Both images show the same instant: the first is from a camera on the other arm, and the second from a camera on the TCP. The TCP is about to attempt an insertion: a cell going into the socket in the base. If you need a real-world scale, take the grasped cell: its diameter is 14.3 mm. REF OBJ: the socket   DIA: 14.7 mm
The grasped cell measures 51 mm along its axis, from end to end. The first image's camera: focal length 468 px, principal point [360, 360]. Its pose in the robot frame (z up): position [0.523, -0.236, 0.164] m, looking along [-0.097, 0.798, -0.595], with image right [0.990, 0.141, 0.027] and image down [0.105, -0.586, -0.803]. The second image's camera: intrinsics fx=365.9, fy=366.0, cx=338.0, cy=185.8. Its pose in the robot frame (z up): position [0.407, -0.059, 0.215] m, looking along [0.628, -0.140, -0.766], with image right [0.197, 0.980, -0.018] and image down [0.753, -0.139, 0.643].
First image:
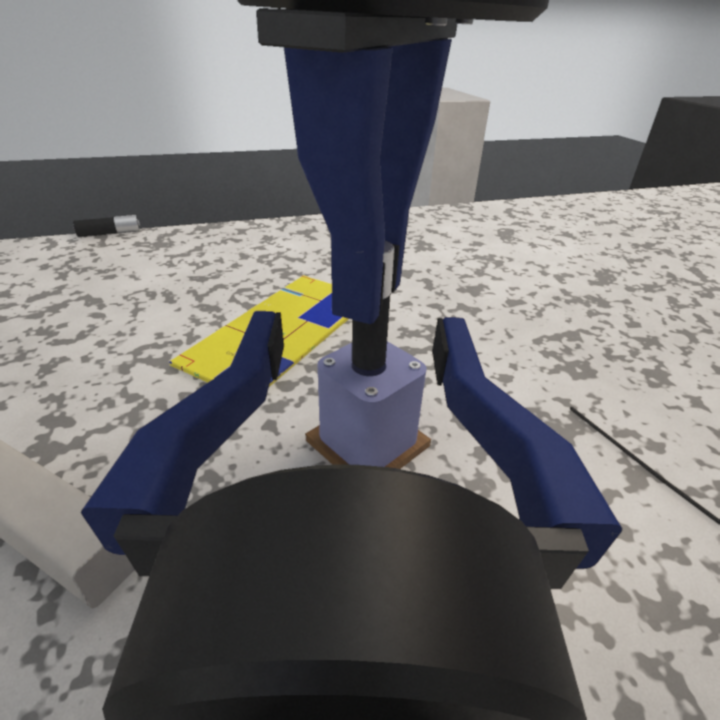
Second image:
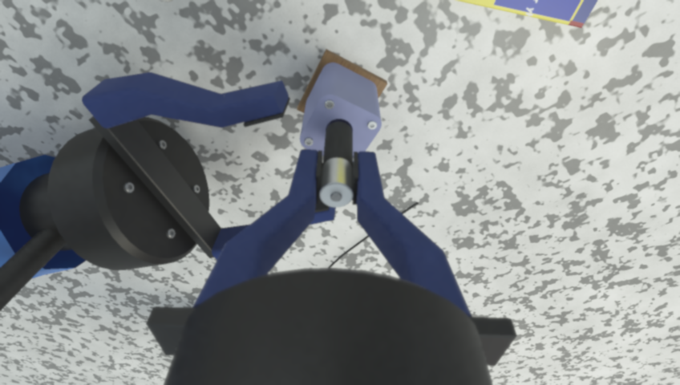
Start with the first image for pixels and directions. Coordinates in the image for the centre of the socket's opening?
[368, 365]
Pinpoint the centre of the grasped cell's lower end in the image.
[368, 360]
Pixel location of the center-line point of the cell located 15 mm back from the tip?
[370, 329]
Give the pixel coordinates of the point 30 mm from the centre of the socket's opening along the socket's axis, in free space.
[371, 302]
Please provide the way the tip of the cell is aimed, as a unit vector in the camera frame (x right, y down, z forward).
[-0.02, 0.80, 0.60]
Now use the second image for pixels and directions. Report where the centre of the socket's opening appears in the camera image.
[339, 130]
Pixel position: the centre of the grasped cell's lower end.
[339, 133]
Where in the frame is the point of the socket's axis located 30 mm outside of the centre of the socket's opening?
[338, 164]
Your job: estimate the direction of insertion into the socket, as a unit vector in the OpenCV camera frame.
[0.02, -0.64, 0.77]
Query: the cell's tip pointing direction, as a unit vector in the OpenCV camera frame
[0.02, -0.64, 0.77]
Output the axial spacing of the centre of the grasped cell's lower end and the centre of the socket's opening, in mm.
2.6 mm
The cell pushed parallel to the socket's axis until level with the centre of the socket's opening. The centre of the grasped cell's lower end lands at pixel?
[339, 130]
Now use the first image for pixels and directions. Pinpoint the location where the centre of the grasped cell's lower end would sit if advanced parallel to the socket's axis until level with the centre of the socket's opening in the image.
[368, 365]
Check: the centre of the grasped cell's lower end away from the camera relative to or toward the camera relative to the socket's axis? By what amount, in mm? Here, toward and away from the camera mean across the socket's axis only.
0.0 mm
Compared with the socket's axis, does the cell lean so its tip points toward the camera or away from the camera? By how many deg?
0°
